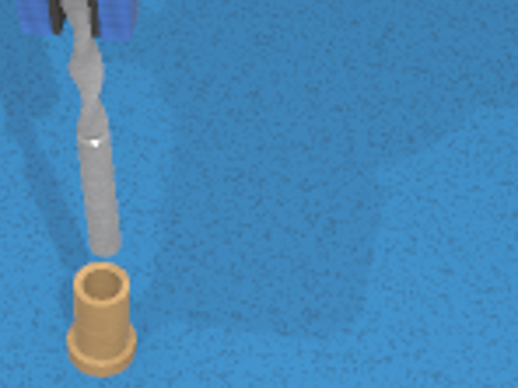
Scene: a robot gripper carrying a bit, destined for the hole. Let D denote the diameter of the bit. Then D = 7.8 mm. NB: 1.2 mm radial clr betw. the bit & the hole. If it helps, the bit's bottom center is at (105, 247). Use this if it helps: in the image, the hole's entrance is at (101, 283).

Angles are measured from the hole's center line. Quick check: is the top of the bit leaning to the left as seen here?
Yes.
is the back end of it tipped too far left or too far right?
left
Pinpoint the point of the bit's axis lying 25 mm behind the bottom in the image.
(98, 178)
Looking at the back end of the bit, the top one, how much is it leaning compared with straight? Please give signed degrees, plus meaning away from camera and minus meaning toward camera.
+2°
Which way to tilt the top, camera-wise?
Toward the camera.
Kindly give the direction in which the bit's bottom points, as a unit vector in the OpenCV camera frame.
[0.08, 0.61, 0.79]
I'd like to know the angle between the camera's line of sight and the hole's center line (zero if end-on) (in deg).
38
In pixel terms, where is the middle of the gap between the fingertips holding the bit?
(80, 22)
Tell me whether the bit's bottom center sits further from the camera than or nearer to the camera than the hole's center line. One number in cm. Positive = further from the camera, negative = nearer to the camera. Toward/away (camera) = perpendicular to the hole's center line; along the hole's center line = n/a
-0.1
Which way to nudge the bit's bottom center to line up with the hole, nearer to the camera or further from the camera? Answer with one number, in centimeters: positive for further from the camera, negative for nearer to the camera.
+0.1
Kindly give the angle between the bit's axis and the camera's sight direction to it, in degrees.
41
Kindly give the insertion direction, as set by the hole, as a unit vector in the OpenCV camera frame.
[0.00, 0.58, 0.81]
